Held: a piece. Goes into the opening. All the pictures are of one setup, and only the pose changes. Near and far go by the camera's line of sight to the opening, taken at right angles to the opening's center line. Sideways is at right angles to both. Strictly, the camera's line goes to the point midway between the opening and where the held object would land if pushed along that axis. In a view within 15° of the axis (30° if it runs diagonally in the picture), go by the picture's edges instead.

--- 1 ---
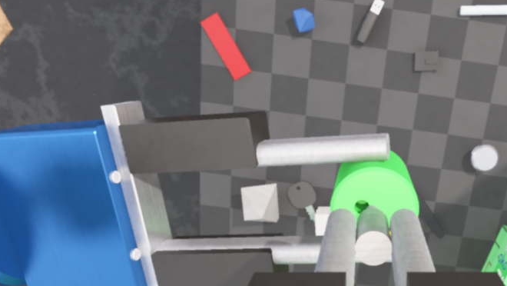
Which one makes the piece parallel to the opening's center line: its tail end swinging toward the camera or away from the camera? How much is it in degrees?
0 deg

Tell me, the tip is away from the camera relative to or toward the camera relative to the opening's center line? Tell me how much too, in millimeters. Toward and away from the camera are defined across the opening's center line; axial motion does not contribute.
Away, 0.9 mm

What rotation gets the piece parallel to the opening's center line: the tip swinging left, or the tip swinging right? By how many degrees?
0 deg

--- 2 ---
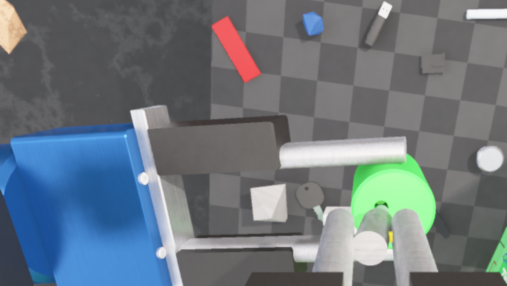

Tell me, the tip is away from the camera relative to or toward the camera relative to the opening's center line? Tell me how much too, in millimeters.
Toward, 1.6 mm

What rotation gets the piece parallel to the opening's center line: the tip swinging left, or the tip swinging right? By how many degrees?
Left, 8 deg

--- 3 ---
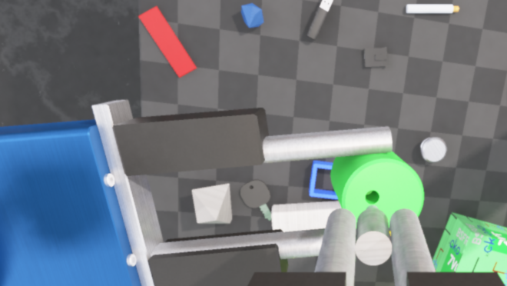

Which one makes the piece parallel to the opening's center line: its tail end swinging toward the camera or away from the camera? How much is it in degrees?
Away, 6 deg

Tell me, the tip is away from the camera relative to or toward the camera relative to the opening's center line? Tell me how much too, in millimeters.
Away, 0.5 mm

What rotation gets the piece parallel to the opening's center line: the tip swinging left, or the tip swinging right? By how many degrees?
Left, 9 deg

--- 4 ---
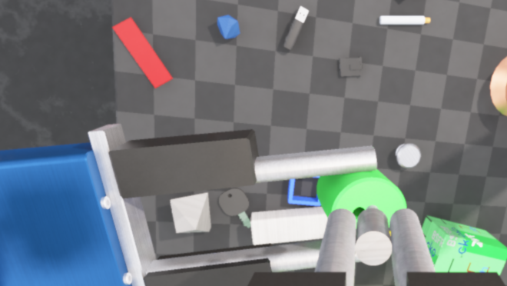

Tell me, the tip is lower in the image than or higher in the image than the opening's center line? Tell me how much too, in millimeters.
Higher, 8.5 mm

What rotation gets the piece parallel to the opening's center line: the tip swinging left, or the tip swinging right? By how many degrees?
Left, 14 deg

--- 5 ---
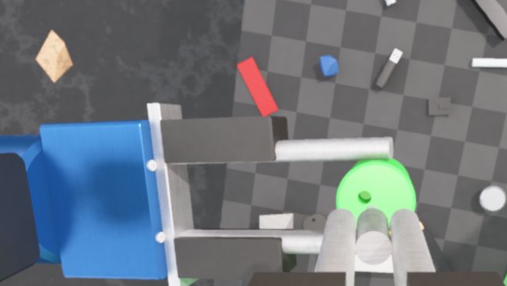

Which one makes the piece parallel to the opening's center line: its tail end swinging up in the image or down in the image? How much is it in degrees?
Up, 8 deg

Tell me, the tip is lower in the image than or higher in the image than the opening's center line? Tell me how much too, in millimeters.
Lower, 1.6 mm

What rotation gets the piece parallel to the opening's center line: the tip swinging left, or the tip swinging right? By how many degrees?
Right, 3 deg

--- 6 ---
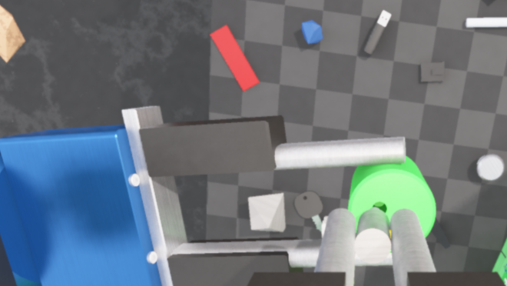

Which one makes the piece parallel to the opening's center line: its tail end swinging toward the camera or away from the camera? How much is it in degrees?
Away, 1 deg

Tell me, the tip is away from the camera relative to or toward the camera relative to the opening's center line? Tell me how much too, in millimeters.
Away, 0.6 mm

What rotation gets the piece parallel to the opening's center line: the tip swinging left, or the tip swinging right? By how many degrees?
Left, 2 deg

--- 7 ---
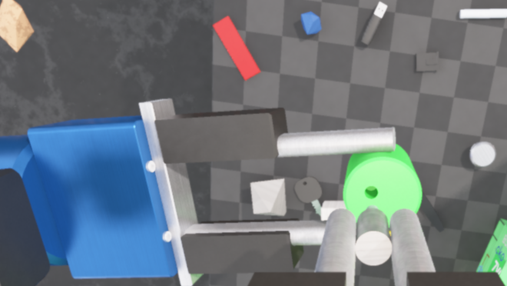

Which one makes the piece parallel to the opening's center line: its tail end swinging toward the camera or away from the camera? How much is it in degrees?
0 deg

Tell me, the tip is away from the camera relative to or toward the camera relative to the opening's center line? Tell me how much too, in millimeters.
0.0 mm

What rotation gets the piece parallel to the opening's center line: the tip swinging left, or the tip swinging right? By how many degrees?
0 deg
